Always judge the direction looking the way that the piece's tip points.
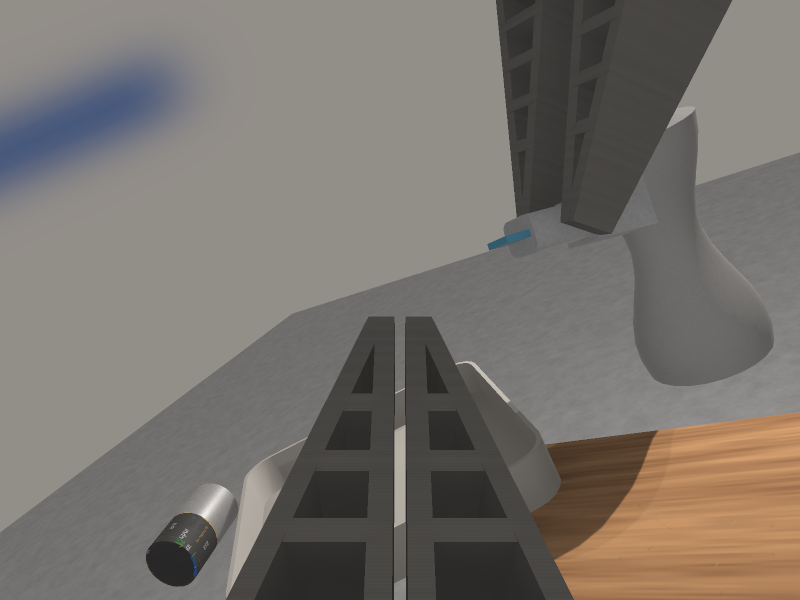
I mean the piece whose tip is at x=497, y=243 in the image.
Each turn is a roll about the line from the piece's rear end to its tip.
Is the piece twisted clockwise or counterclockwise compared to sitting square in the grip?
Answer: Clockwise
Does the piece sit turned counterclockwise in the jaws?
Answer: No
